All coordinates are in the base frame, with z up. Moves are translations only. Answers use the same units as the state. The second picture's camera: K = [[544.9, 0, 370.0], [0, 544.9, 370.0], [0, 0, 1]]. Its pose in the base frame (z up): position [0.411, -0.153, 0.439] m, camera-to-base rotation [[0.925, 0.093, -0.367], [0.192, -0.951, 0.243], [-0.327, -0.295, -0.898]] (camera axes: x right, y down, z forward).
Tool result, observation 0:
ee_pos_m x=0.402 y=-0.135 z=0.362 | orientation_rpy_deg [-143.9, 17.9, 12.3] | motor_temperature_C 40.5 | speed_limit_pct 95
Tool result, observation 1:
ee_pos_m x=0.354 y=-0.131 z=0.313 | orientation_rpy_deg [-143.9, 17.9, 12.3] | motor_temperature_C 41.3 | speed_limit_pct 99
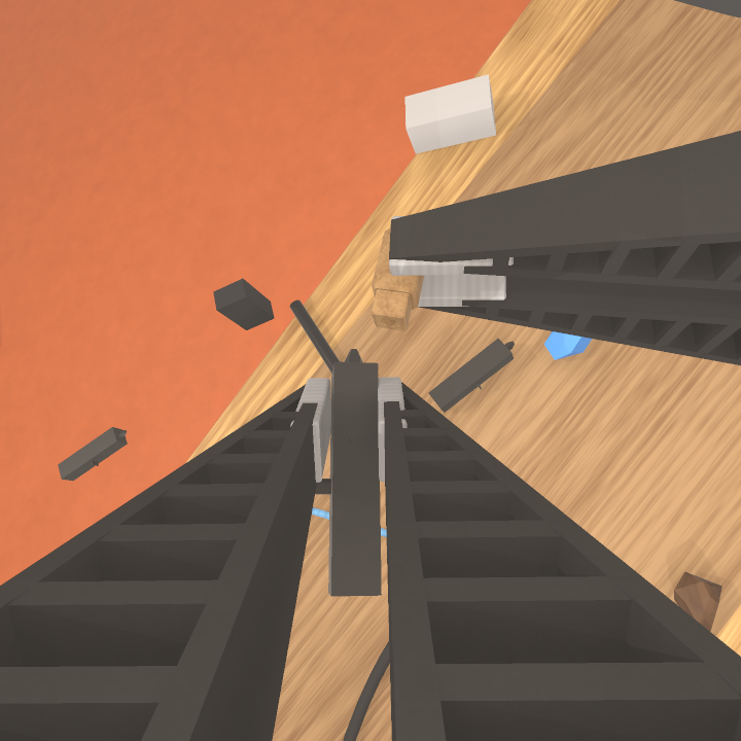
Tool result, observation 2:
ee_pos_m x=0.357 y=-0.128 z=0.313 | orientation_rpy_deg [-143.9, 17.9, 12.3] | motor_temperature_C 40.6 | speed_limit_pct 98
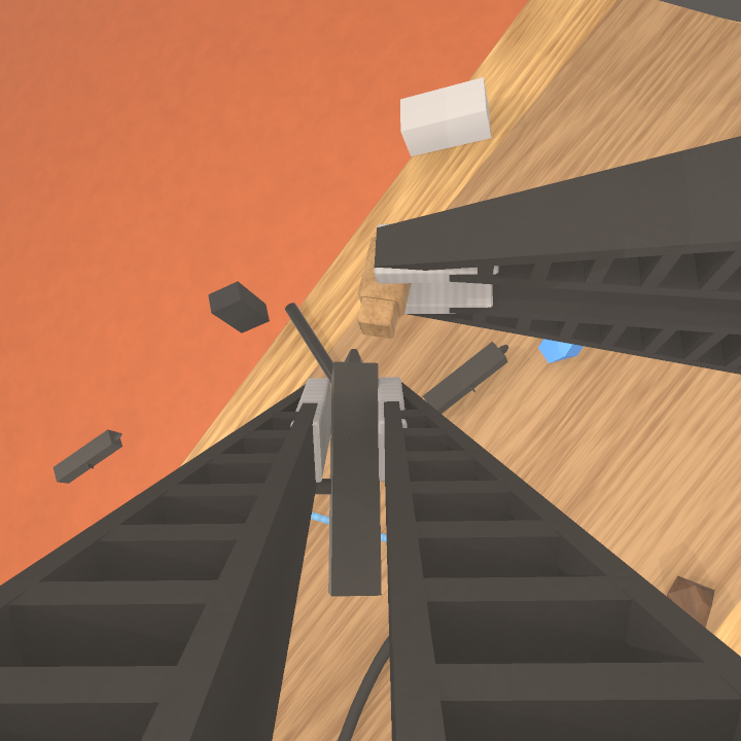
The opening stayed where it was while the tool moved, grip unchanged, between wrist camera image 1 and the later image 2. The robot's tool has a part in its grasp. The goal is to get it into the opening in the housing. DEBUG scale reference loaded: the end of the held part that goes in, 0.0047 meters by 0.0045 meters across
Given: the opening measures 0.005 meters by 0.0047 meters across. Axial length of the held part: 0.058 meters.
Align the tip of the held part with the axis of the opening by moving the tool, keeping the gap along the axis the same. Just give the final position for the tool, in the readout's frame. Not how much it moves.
x=0.363 y=-0.128 z=0.316
